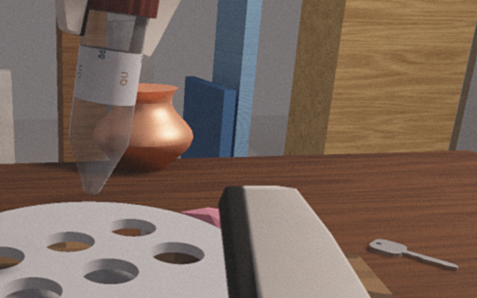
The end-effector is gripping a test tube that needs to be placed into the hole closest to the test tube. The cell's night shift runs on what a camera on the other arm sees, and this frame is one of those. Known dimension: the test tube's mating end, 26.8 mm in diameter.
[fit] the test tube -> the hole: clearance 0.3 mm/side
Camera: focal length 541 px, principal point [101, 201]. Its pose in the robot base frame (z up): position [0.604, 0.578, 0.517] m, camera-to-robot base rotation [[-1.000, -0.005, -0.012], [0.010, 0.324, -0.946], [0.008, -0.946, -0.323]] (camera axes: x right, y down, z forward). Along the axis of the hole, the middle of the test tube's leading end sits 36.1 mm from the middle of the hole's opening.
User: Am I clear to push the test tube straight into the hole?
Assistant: No. Tilt the test tube's top 7 degrees to the left, pivoting on its tip. Move the test tube 9 mm to the right and 7 mm nearer to the camera. Then guide it straight in.

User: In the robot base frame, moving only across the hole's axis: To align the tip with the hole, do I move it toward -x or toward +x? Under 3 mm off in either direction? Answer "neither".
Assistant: -x

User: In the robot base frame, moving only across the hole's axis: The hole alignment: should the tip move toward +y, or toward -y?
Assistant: +y

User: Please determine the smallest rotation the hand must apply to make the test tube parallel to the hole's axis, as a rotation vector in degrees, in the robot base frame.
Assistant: [-1, 7, 0]

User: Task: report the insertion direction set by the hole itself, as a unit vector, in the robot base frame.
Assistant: [0.00, 0.00, -1.00]

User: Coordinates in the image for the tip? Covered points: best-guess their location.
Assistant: [91, 192]

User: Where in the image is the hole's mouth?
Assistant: [109, 270]

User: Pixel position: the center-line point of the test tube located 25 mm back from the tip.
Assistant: [98, 138]

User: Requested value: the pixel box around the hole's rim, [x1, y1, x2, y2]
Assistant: [80, 258, 139, 284]

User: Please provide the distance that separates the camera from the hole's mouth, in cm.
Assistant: 25.3 cm

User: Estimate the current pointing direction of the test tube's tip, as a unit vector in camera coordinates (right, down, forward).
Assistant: [-0.14, 0.94, 0.30]

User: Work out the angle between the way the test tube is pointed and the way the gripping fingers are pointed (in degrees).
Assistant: 8

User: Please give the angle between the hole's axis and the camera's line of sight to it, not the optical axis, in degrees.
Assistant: 64

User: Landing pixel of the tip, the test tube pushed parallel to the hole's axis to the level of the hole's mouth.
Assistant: [91, 264]

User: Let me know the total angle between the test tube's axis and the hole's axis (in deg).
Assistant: 7
